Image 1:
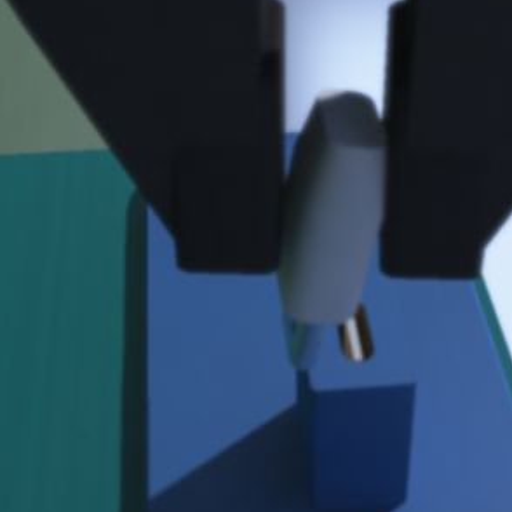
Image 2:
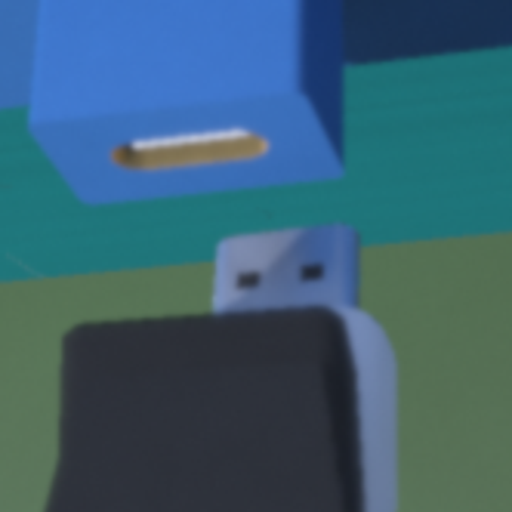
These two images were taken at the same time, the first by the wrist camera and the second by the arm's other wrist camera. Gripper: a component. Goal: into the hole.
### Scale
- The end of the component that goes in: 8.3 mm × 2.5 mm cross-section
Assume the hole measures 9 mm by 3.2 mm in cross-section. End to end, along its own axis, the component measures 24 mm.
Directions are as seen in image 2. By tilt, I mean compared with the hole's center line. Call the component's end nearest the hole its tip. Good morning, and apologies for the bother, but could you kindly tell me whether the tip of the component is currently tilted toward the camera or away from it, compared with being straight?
Away
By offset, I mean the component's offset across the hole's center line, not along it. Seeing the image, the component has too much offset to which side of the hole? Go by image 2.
The right
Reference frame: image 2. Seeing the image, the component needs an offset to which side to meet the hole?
The left
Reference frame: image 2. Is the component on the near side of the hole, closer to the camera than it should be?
No
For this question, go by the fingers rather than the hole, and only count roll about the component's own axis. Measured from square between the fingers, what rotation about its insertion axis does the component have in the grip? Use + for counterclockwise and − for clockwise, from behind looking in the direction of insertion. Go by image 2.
9.3°
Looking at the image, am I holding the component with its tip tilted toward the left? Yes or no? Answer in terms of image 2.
No
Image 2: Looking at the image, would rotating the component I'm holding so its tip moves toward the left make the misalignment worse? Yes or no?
No
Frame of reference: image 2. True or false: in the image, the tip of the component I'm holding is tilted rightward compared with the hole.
True
